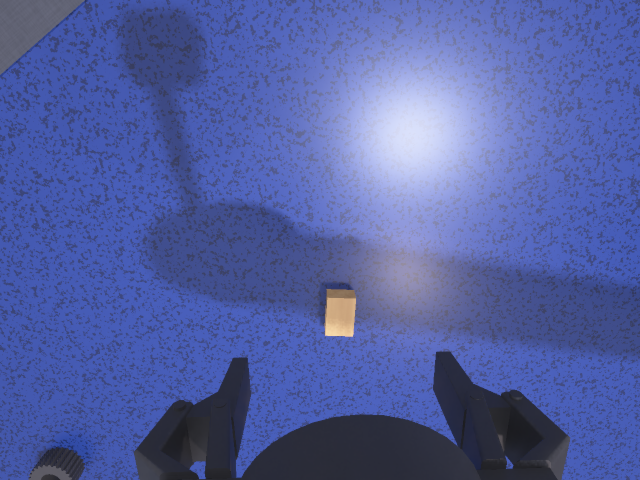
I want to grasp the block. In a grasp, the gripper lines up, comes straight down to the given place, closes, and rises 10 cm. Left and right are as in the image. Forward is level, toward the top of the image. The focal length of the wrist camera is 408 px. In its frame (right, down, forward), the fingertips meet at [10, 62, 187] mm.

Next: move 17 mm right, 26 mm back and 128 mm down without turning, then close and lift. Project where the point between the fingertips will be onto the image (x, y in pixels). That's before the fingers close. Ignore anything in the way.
[351, 299]

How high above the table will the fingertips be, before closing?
11 mm

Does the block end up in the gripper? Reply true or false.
true

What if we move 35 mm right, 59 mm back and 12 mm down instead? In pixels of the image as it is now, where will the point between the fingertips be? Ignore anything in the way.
[403, 453]

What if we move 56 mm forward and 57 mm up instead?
[360, 332]

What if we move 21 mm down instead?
[339, 347]

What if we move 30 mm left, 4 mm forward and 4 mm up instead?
[275, 373]
